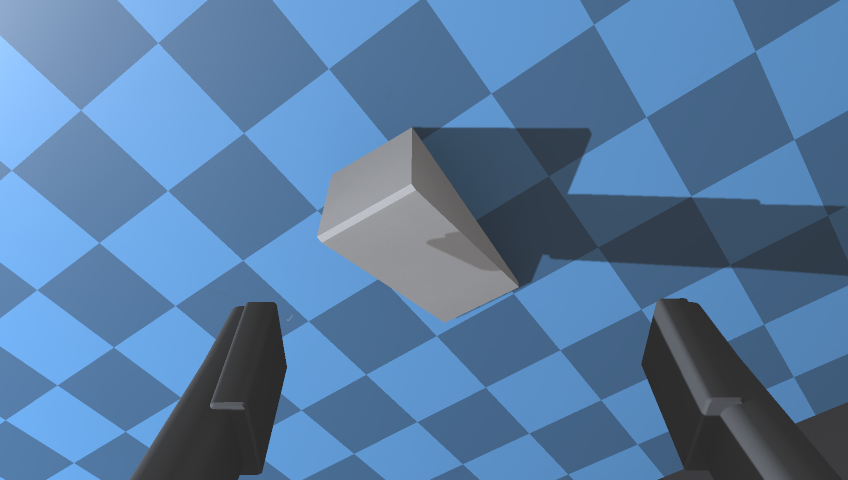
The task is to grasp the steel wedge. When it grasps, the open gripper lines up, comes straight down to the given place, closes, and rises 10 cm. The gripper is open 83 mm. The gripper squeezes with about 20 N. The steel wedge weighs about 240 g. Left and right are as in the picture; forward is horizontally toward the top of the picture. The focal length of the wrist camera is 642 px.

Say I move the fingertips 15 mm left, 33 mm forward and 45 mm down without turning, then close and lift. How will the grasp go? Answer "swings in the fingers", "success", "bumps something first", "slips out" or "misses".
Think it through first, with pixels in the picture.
Open fingertips: [239, 121] and [562, 118]
Their height above the table: 8 mm
Way in: clear.
The fingers overlap it by 25 mm from their tips.
They meet a corner or a slope.
That's too steep for friction to hold.
Answer: slips out

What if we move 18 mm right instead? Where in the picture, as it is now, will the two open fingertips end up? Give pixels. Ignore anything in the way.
[360, 335] and [725, 332]

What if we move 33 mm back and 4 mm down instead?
[300, 421] and [618, 418]
